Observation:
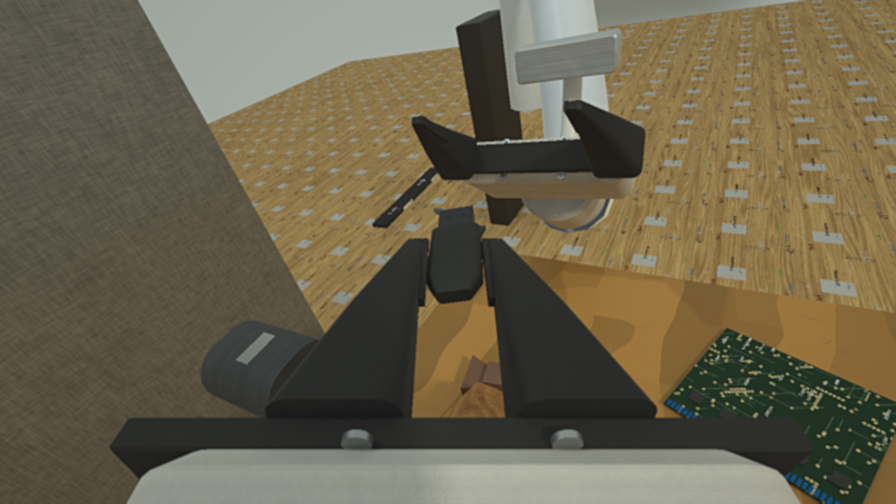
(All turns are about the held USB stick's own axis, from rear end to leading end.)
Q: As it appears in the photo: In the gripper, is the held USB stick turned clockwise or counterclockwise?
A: Counterclockwise
